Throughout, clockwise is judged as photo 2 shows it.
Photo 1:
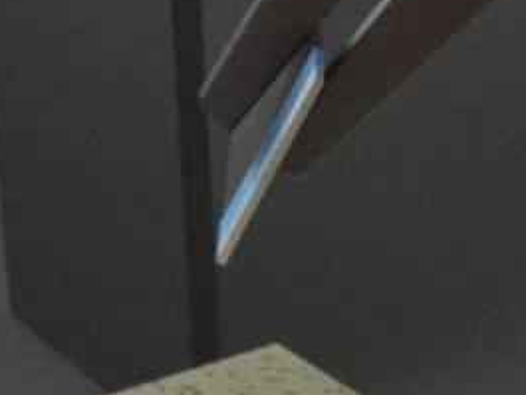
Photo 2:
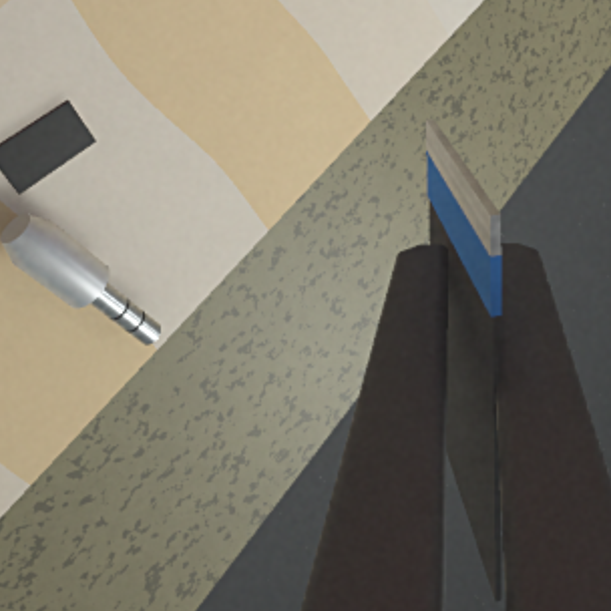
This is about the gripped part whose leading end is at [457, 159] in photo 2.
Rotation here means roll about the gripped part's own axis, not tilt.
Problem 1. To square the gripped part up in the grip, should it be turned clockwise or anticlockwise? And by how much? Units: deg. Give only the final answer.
clockwise, 16 degrees

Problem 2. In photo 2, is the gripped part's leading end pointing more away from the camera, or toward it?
toward
